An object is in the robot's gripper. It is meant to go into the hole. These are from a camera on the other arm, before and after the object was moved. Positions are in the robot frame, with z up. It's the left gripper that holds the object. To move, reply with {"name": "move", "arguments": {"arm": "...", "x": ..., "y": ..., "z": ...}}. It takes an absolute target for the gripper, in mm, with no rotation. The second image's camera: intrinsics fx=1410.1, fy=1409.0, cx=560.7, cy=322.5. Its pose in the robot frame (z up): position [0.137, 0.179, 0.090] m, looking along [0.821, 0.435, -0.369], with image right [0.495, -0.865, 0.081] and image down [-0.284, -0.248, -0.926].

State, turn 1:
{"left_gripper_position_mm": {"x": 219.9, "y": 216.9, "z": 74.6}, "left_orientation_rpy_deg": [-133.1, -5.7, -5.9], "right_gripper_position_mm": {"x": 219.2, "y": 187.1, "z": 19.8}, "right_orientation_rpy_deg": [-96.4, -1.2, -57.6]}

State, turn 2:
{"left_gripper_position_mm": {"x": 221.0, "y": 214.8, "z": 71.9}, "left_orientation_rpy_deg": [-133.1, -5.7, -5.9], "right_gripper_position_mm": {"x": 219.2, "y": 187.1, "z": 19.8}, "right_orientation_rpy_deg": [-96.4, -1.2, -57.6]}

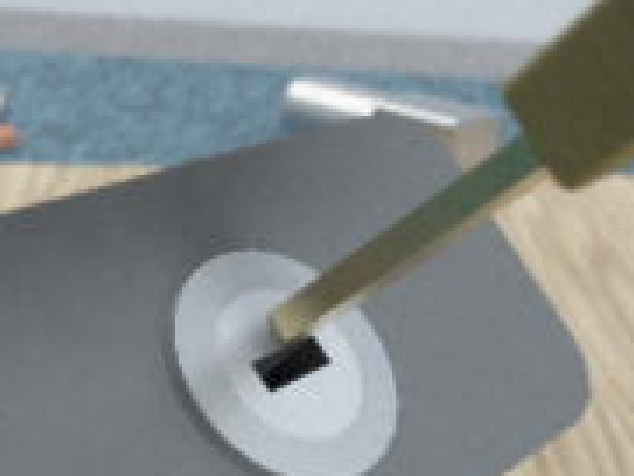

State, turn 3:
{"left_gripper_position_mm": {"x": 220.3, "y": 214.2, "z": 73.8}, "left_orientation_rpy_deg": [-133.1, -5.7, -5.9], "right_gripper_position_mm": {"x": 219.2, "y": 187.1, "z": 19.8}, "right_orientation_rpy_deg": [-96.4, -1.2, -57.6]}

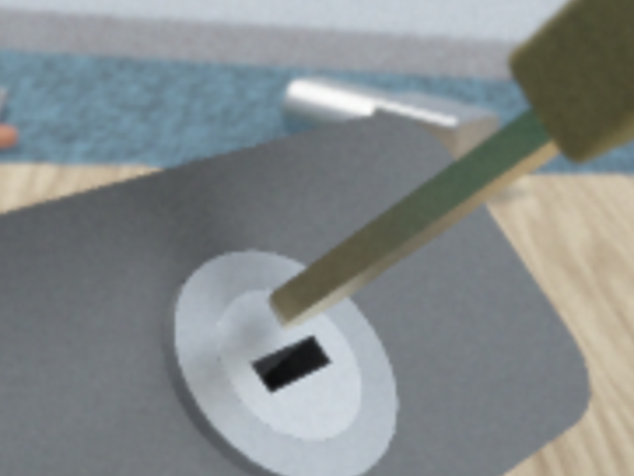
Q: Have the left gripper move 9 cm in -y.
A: {"name": "move", "arguments": {"arm": "left", "x": 220.3, "y": 124.2, "z": 73.8}}
